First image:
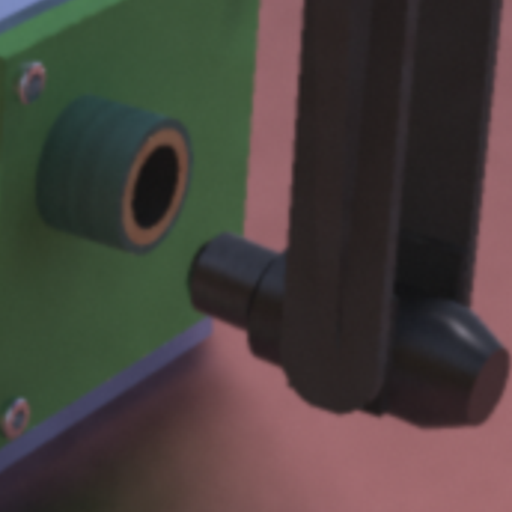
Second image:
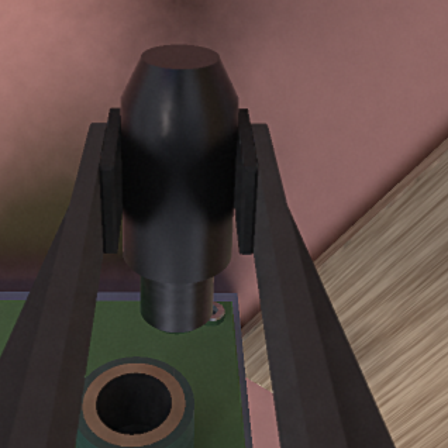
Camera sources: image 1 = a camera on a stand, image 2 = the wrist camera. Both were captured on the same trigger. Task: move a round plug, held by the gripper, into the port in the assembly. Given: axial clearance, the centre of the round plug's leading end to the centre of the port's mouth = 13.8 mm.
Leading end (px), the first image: (203, 267)
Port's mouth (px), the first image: (155, 186)
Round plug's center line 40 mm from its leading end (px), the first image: (431, 363)
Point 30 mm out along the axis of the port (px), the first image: (324, 238)
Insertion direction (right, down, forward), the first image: [-0.82, -0.24, 0.52]
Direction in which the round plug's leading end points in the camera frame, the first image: [-0.81, -0.33, 0.49]
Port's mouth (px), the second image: (133, 402)
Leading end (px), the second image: (176, 317)
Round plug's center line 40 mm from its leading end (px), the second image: (179, 113)
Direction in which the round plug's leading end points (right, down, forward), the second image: [-0.01, 0.93, 0.36]
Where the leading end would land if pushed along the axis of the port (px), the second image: (176, 373)
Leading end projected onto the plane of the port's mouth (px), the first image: (126, 243)

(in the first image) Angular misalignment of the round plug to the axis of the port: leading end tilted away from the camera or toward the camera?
Toward

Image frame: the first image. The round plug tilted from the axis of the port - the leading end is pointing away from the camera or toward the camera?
Toward

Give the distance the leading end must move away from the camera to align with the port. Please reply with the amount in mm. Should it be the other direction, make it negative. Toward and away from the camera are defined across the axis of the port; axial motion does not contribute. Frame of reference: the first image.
4

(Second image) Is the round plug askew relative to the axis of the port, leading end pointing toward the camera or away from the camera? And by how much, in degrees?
Toward, 5.1°
